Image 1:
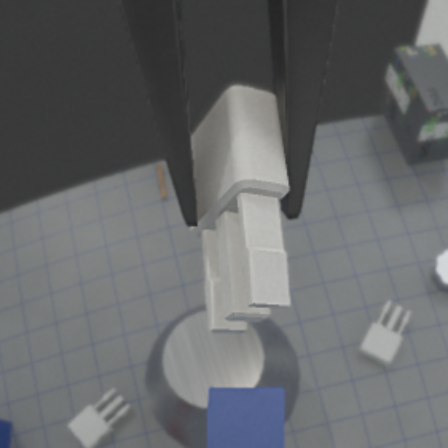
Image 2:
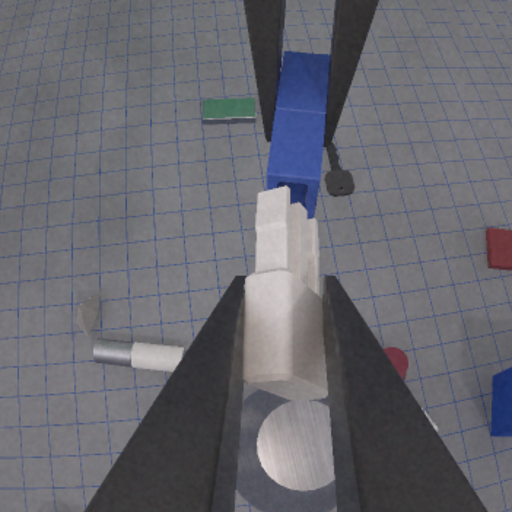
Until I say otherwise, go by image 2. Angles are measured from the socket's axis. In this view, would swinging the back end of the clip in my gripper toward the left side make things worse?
No
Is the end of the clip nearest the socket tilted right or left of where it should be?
left
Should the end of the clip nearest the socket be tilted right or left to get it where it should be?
right
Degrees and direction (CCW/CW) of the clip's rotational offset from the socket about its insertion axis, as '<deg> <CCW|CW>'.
27 CCW
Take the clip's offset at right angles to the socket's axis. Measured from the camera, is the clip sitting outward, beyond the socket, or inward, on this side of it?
Inward
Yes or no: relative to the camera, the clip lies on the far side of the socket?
No
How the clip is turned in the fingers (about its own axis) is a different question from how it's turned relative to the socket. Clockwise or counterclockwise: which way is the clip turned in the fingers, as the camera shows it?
counterclockwise
